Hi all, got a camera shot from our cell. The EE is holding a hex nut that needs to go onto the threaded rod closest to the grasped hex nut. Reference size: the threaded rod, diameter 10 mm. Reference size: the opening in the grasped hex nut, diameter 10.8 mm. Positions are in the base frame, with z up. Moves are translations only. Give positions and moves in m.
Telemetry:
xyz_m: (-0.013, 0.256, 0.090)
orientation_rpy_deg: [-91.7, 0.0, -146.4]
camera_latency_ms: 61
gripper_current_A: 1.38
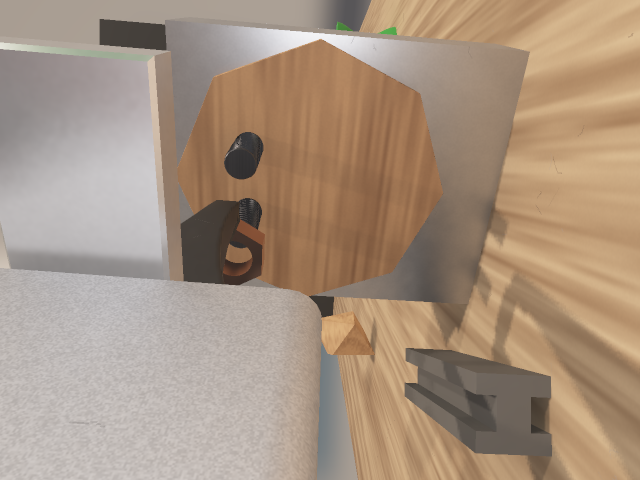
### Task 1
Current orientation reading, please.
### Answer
[-91.7, 0.0, -146.4]
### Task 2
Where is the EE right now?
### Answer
(-0.013, 0.256, 0.090)
